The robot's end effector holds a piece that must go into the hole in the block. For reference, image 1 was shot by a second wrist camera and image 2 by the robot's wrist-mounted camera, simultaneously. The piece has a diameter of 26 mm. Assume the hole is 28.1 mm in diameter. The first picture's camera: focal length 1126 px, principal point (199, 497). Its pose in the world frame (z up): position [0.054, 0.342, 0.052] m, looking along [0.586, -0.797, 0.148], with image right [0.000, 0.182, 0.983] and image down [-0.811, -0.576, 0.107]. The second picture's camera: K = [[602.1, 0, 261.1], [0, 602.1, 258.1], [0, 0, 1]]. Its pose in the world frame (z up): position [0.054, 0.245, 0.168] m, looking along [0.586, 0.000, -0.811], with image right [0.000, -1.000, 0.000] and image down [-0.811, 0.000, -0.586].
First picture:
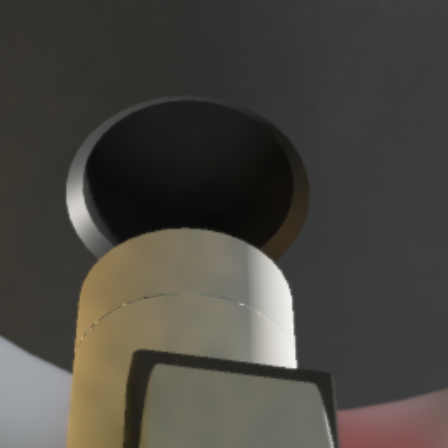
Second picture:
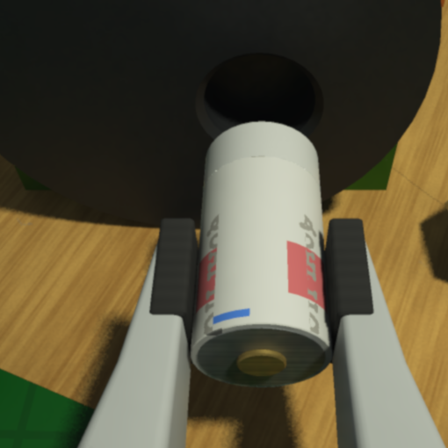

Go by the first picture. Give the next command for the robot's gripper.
It's lined up and straight, so push it straight in.
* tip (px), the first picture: (185, 308)
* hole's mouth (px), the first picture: (188, 201)
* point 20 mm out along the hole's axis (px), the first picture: (187, 309)
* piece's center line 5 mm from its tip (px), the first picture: (185, 338)
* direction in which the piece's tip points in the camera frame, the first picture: [0.00, -0.81, 0.59]
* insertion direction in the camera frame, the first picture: [0.00, -0.81, 0.59]
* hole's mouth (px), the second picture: (259, 108)
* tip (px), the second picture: (261, 163)
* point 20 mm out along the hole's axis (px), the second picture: (259, 165)
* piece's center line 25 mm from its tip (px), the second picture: (261, 250)
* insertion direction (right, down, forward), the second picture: [0.00, -0.81, 0.59]
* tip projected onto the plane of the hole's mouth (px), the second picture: (261, 108)
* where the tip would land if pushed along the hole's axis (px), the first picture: (186, 205)
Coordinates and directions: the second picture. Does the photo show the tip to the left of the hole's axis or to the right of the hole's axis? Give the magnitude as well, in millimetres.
0.6 mm right
